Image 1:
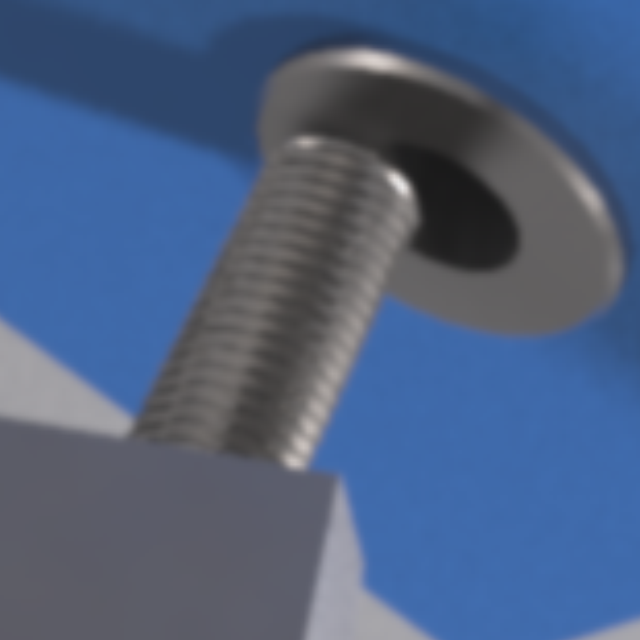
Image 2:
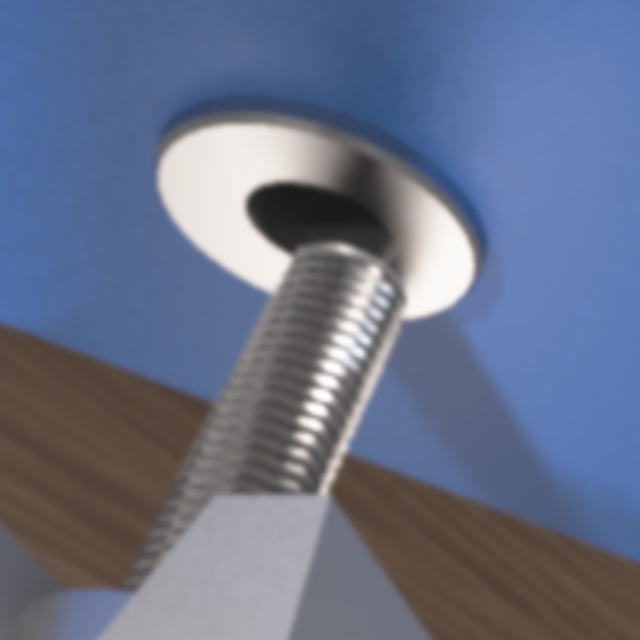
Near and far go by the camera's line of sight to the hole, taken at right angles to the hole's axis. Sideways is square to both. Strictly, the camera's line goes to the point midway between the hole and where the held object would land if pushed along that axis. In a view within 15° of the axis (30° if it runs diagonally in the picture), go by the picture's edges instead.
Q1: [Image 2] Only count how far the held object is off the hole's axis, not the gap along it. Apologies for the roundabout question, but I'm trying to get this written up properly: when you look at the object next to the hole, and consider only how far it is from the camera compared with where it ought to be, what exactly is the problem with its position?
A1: It's too far from the camera
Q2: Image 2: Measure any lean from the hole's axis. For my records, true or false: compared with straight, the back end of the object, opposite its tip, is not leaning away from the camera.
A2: True
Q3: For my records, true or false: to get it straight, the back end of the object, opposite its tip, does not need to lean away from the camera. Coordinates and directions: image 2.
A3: False
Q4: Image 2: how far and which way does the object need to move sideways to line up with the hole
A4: 2.1 mm left
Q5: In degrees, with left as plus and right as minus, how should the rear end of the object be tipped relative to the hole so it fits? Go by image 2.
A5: -5°
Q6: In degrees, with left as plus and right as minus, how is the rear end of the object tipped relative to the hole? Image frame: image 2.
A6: +5°
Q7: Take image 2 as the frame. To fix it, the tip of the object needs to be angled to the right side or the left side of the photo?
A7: It needs to be angled to the left side.
